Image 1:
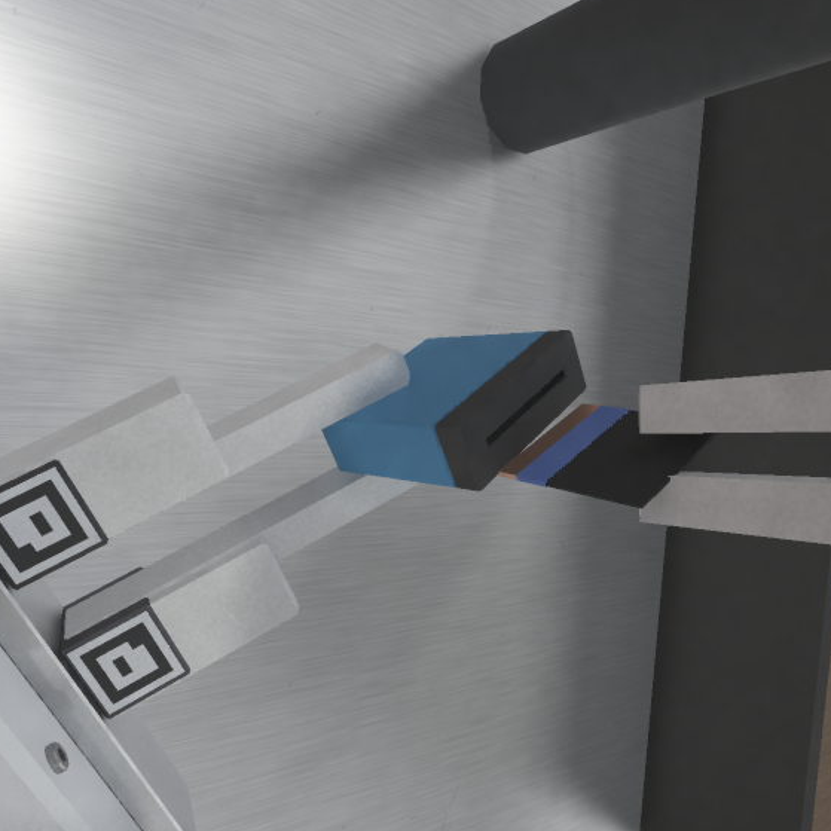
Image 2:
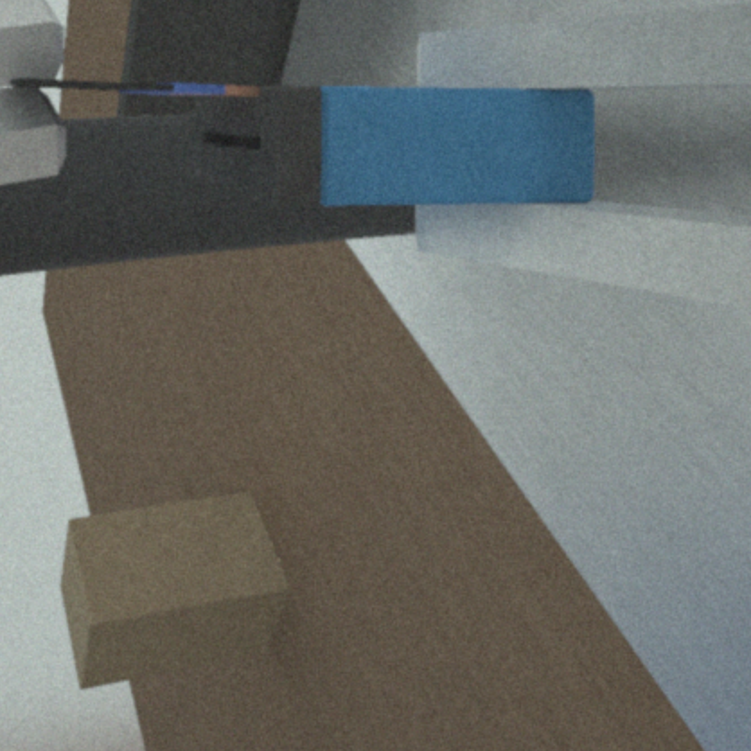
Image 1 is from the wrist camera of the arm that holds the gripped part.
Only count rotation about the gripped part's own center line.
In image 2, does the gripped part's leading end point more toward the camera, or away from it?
away

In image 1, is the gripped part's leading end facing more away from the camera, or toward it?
away

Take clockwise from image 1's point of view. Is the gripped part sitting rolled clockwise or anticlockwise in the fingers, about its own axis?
anticlockwise

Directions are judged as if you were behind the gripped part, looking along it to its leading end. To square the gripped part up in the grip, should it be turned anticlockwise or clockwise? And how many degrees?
clockwise, 29°
